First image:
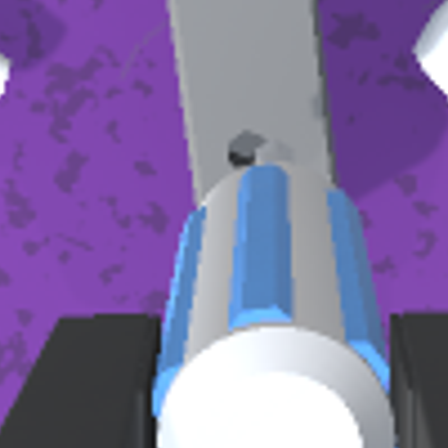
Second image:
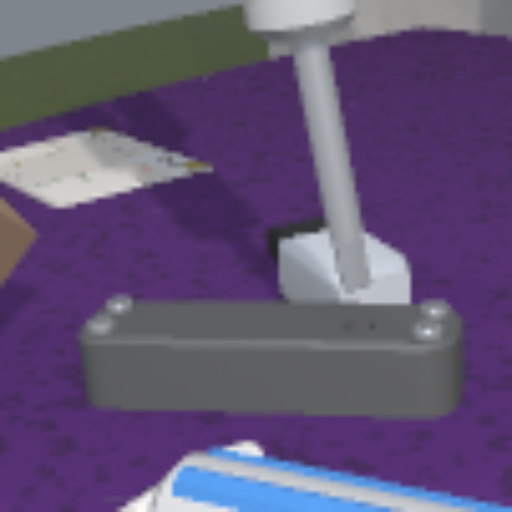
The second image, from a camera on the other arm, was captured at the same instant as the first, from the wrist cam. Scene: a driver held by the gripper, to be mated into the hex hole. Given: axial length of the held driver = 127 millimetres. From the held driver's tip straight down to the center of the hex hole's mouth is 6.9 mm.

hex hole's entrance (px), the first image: [248, 152]
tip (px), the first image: [274, 159]
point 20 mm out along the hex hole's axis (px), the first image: [255, 196]
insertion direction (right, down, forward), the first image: [-0.10, -0.36, 0.93]
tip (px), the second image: [356, 285]
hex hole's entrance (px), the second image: [357, 325]
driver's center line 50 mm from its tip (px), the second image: [306, 30]
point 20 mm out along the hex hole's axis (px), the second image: [353, 225]
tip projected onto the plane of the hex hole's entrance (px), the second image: [358, 318]
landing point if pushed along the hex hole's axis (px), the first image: [271, 145]
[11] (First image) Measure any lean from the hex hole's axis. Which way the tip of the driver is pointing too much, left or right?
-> It points too much to the right.
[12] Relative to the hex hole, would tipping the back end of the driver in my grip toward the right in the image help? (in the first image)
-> Yes
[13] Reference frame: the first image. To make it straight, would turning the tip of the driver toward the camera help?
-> Yes
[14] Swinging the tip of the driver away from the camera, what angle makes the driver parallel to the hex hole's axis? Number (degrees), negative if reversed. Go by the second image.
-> -1
